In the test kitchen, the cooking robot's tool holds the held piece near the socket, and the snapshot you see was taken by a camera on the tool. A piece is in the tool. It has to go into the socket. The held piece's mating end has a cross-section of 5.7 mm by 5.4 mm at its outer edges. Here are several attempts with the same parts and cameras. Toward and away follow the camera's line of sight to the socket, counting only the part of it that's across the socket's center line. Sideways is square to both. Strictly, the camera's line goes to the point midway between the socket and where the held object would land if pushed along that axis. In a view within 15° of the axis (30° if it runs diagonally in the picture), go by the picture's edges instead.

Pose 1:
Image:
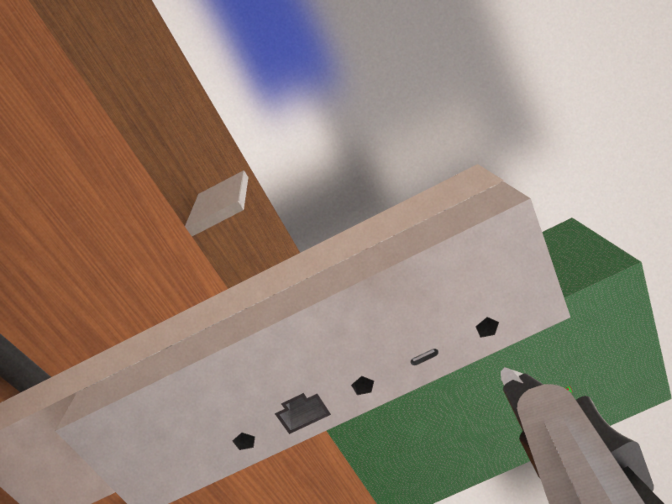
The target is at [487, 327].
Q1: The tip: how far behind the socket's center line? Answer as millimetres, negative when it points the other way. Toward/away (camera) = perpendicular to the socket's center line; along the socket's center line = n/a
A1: 1
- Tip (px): [505, 371]
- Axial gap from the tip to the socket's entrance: 17 mm

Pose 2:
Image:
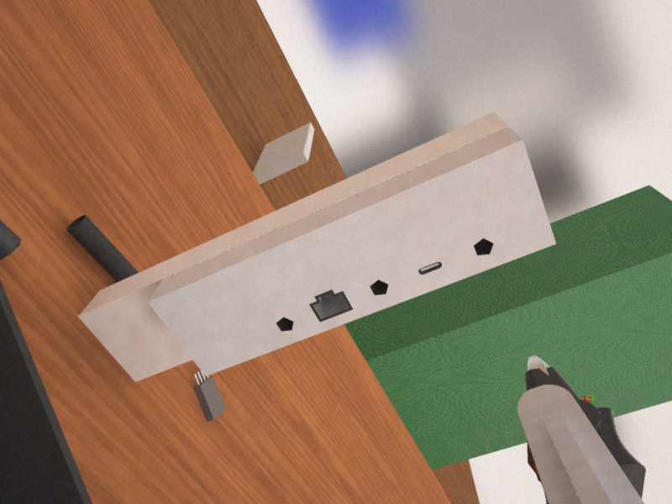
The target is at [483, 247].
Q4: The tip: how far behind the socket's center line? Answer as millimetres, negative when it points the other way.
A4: 2
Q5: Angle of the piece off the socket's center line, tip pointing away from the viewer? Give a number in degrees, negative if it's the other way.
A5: -0.7
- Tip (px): [533, 359]
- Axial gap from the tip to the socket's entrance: 55 mm

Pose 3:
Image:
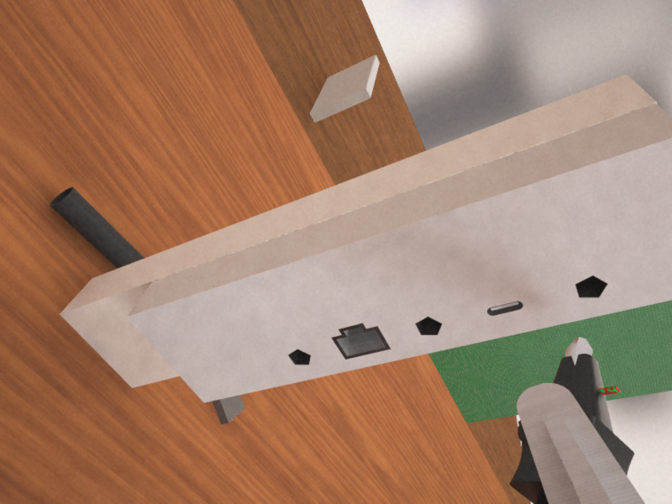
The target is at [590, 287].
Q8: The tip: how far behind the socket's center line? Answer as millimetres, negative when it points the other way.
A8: 9
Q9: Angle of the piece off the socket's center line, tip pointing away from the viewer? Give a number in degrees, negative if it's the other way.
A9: -5.5
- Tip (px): [580, 340]
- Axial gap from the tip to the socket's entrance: 6 mm

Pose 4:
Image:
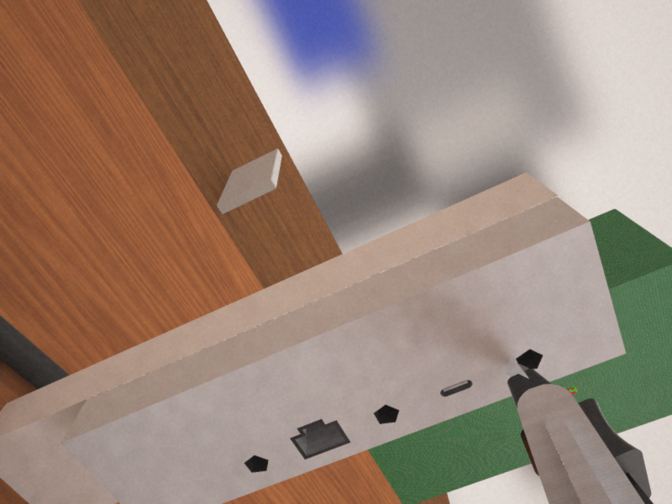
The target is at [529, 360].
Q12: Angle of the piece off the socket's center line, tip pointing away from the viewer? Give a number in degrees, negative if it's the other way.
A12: -3.7
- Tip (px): [510, 364]
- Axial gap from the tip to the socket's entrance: 1 mm
